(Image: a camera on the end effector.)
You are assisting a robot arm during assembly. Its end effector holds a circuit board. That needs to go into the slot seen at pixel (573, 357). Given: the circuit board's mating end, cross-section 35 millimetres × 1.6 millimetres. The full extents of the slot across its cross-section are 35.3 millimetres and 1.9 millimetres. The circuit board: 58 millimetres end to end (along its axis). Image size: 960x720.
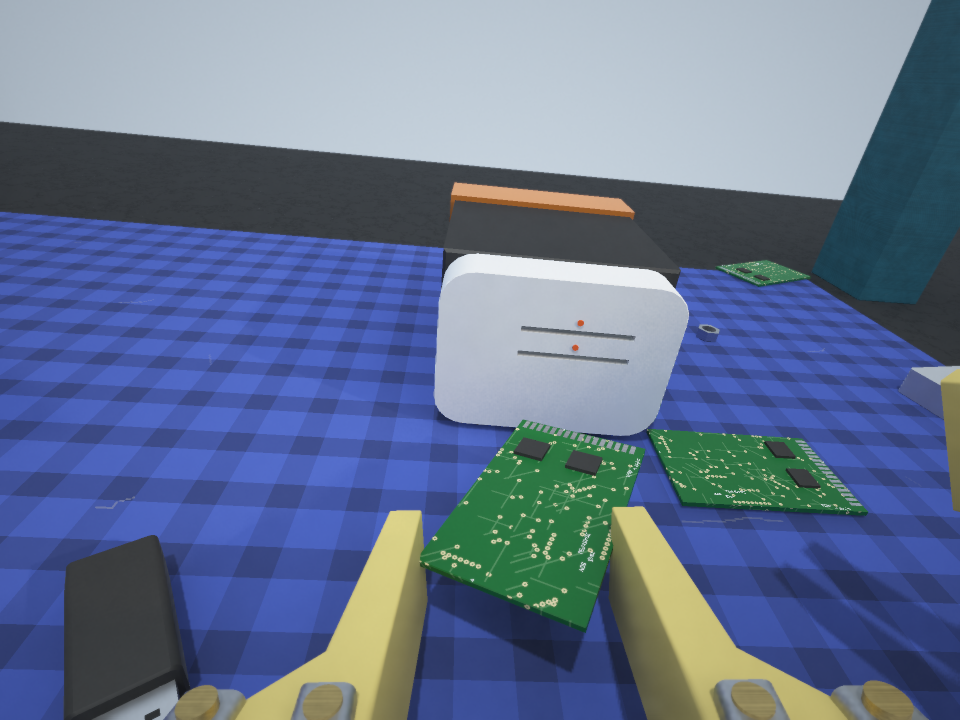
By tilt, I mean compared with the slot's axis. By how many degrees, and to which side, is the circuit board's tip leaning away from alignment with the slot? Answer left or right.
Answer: 23 degrees, right
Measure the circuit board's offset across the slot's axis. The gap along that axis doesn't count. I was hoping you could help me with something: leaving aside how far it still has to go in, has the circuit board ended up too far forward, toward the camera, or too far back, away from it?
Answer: back
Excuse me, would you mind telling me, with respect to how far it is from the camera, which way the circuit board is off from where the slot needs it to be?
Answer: Too far from the camera
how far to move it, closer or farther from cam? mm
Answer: closer, 10 mm
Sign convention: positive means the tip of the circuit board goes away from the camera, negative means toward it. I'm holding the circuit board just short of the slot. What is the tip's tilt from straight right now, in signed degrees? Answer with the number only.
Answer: 12
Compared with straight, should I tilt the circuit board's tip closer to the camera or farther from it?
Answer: Closer to the camera.
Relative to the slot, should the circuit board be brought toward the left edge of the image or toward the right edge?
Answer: It should be brought toward the right edge.
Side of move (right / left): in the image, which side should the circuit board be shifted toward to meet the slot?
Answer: Right
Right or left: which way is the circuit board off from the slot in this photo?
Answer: It's off to the left.
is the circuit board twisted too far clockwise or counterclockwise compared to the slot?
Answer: counterclockwise
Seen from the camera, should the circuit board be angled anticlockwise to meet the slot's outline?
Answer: No
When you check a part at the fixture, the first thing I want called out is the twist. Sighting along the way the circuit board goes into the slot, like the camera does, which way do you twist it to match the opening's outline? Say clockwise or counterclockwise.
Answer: clockwise
